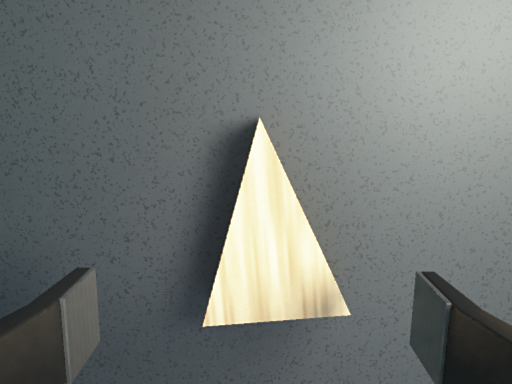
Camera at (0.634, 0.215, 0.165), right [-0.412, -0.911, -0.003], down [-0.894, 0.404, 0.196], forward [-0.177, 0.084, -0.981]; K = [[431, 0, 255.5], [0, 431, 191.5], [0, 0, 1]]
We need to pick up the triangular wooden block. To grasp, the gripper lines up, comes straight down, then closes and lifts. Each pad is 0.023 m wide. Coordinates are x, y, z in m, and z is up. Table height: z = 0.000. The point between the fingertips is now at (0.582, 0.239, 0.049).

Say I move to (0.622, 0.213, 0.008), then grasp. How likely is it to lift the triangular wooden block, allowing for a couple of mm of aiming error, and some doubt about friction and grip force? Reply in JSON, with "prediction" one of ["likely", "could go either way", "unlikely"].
{"prediction": "likely"}
